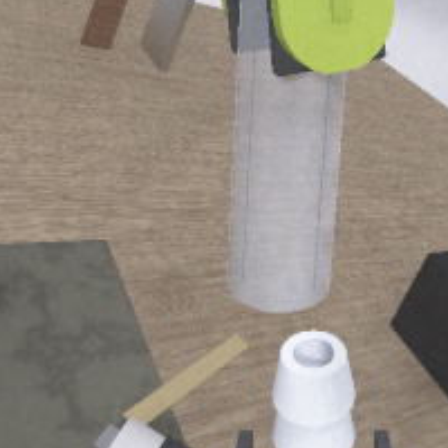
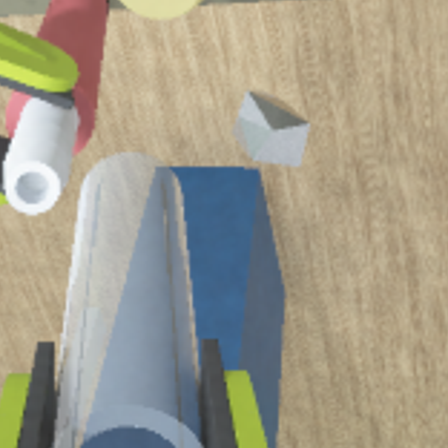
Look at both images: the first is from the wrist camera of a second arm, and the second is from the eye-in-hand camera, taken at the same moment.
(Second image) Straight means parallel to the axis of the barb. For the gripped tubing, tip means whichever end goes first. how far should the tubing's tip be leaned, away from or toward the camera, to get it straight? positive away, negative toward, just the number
+4.1°
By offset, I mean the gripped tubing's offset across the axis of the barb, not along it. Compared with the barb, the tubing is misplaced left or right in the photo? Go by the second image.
Right
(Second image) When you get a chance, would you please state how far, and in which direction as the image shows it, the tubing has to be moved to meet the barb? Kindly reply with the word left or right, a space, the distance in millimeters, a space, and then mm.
left 19 mm
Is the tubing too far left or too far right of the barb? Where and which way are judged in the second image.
right
